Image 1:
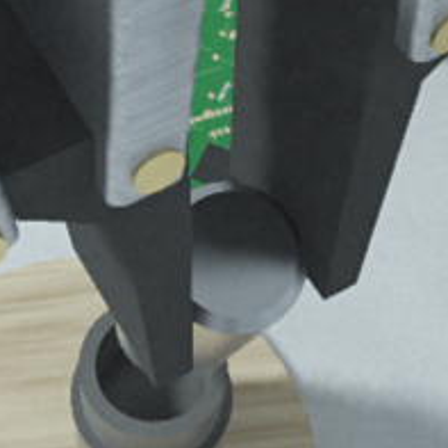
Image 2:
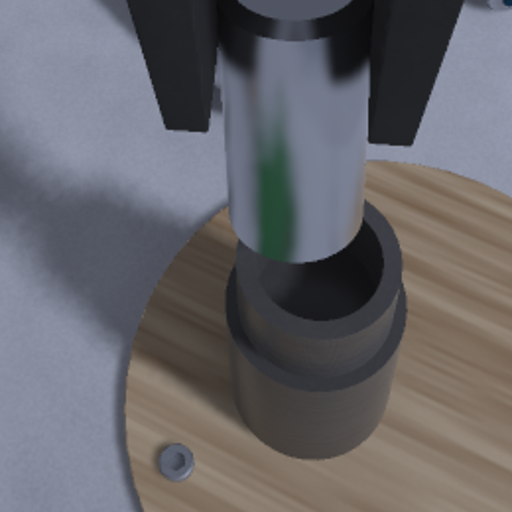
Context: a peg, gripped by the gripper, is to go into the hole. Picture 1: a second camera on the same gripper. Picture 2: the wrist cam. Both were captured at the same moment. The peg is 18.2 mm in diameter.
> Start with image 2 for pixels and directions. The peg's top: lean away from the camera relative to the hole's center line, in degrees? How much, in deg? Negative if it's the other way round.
13
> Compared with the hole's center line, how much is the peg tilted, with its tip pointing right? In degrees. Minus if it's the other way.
2
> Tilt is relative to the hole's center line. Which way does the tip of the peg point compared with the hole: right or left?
Right
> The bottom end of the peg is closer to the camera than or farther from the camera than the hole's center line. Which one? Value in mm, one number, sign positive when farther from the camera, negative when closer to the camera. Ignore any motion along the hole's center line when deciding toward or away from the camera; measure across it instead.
-0.4
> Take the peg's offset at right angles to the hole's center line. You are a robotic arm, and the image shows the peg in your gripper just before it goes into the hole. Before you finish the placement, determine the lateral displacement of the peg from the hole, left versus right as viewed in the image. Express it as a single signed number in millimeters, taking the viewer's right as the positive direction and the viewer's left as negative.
-3.6 mm
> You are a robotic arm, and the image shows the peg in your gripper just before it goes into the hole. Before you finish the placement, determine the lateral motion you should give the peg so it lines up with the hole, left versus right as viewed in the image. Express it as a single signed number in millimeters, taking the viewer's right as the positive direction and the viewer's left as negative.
+3.6 mm
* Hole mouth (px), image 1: (153, 364)
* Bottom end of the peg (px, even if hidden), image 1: (174, 322)
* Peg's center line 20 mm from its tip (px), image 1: (199, 293)
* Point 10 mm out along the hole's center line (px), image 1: (154, 342)
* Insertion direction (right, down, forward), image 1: [-0.01, 0.48, 0.88]
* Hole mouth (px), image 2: (318, 258)
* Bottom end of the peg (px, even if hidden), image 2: (295, 216)
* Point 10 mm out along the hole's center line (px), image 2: (321, 226)
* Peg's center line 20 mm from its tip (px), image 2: (295, 109)
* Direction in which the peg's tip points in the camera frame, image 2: [0.05, 0.80, 0.60]
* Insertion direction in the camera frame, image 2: [0.04, 0.64, 0.77]
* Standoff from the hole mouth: 13.0 mm
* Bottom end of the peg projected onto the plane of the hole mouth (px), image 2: (294, 259)
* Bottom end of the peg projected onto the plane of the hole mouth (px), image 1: (171, 352)
